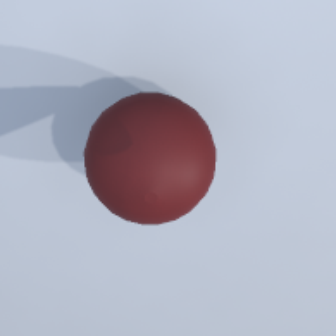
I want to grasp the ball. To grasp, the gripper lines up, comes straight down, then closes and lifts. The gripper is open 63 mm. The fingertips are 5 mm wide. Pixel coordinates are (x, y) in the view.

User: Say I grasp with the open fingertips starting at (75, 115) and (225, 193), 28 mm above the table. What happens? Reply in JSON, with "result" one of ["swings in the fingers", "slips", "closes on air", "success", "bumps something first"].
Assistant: {"result": "success"}
